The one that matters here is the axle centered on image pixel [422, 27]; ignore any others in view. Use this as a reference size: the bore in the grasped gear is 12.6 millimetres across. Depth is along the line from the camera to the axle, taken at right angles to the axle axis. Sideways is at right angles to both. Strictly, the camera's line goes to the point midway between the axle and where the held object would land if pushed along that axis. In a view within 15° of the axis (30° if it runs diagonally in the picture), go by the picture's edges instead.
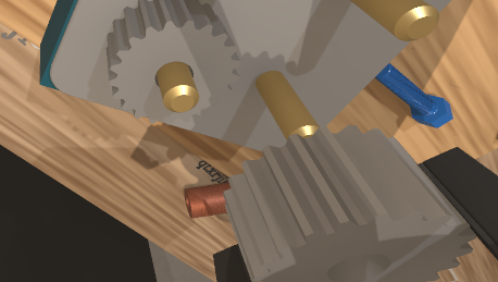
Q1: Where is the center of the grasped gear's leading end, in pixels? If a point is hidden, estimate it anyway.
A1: [310, 183]
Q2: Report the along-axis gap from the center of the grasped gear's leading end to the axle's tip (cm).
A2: 2.6 cm
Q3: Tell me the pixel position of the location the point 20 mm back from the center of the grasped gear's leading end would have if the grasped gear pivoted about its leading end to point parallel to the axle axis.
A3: [356, 264]
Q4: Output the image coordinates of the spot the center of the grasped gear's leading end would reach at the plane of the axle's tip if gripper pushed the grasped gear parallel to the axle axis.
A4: [268, 111]
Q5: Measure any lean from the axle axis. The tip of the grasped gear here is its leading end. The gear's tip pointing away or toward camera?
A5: toward
